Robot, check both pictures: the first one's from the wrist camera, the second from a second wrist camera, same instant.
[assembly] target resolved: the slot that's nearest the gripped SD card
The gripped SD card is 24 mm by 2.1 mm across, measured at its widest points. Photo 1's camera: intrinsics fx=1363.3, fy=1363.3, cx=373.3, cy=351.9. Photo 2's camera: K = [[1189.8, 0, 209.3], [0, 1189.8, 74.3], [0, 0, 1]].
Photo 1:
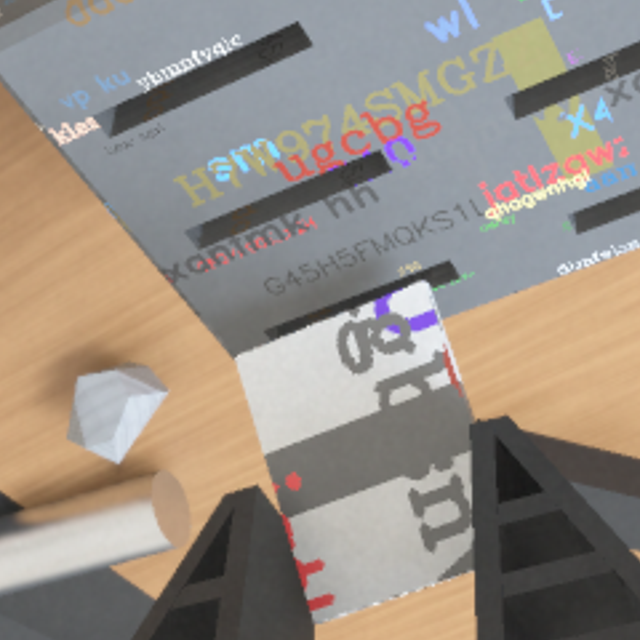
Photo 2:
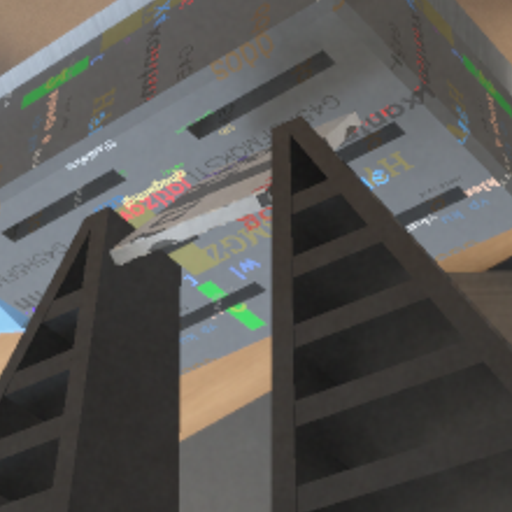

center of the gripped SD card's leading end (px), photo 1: (330, 319)
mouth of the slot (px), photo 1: (360, 304)
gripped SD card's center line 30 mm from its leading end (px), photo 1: (410, 572)
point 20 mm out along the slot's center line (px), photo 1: (358, 430)
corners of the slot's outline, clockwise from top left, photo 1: (263, 330), (449, 259), (461, 278), (276, 347)
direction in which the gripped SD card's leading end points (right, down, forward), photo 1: [-0.30, -0.92, 0.24]
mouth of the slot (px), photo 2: (258, 96)
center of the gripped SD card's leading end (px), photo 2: (286, 146)
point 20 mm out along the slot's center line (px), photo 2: (258, 201)
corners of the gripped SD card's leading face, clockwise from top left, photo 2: (216, 168), (355, 110), (362, 124), (222, 180)
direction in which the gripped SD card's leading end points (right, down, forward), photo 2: [0.42, -0.25, 0.87]
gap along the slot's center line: 6.8 mm
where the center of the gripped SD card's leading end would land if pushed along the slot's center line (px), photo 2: (286, 113)
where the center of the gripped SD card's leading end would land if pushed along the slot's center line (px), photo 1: (331, 279)
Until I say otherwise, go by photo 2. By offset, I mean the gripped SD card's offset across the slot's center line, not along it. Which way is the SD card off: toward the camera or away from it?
Away from the camera, 3.4 mm.
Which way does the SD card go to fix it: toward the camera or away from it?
Toward the camera, 3.4 mm.
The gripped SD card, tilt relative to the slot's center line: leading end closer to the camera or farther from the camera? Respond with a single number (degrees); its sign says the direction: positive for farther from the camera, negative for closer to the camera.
27
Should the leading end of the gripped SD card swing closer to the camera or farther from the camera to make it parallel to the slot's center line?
closer
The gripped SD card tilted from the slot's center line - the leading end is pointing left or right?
right
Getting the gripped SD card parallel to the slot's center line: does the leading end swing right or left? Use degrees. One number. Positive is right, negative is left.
-22
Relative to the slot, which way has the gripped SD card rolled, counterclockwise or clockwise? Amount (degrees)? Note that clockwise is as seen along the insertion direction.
clockwise, 4°
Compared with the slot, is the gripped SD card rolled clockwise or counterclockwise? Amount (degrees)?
clockwise, 4°
